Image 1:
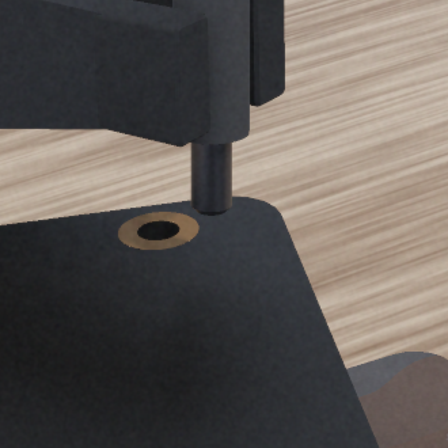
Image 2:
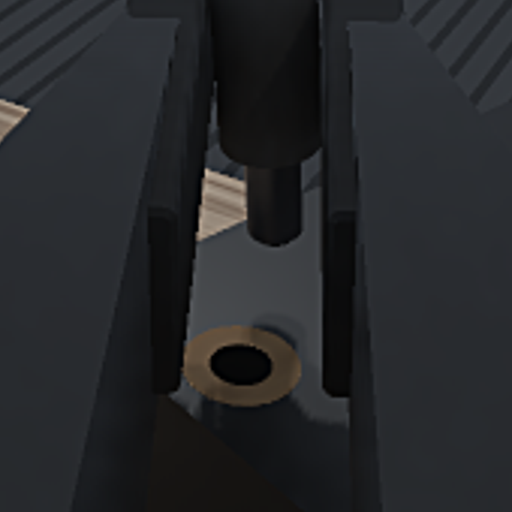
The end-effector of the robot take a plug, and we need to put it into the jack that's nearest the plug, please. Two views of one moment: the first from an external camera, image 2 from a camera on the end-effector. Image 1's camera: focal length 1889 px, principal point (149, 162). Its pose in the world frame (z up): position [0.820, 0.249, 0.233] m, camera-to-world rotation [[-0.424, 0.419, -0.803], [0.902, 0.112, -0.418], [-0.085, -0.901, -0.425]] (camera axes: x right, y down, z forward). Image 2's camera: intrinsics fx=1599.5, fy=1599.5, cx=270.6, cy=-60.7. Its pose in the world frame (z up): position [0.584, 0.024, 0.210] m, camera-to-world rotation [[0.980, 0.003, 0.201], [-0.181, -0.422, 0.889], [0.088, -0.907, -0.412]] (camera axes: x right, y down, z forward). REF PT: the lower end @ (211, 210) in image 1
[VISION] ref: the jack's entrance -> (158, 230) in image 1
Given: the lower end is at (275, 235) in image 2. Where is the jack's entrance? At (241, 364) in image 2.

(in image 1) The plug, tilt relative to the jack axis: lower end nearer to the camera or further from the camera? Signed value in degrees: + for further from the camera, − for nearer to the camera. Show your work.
Lower end at (211, 210)
20 mm back along its center line: (211, 66)
If it were straight, that would be at (200, 72)
The difference has a component of 6.4 px further from the camera
At about 2.96 px/mm, that's 6.4 / 2.96 = 2.2 mm
Its back end leans asin(2.2 / 20) = 6° that way, so its lower end points nearer to the camera
Final answer: -6
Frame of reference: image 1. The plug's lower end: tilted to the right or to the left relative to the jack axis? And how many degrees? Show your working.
Lower end at (211, 210)
20 mm back along its center line: (211, 66)
If it were straight, that would be at (200, 72)
The difference has a component of 11.5 px to the right
At about 7.71 px/mm, that's 11.5 / 7.71 = 1.5 mm
Its back end leans asin(1.5 / 20) = 4° that way, so its lower end points to the left
Final answer: 4° left
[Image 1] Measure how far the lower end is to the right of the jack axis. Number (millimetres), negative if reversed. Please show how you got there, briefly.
Lower end at (211, 210), jack at (158, 230)
Gap along the axis ≈ 6.9 mm
Pushed straight in, it lands at (215, 256)
Its miss has a component of 54.3 px to the right
Scale that way ≈ 7.28 px/mm
Offset = 54.3 / 7.28 = 7.5 mm
Final answer: 7.5
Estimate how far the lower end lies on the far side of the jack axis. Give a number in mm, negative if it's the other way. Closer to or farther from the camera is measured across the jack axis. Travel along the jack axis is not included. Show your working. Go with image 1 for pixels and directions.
Image 1: lower end at (211, 210), jack at (158, 230)
Image 2: lower end at (275, 235), jack at (241, 364)
Let g be the gap along the axis, d the offset away from image 1's camera, and s the offset to the right in image 1
s ≈ 7.5 mm
In image 1 it looks 2.0 mm out along the axis: 0.89 g + 0.46 d - 0.01 s = 2.0
In image 2 it looks 12.6 mm out along the axis: 0.77 g - 0.4 d + 0.49 s = 12.6
Solving: g = 6.9 mm, d = -8.9 mm
Final answer: -8.9
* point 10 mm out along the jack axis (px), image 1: (152, 166)
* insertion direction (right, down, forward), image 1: [0.09, 0.90, 0.43]
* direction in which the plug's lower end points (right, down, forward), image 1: [0.01, 0.95, 0.33]
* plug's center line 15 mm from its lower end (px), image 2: (269, 103)
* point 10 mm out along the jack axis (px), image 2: (249, 277)
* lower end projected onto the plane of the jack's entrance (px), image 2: (269, 292)
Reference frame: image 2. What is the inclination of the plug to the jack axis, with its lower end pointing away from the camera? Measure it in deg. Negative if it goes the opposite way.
1
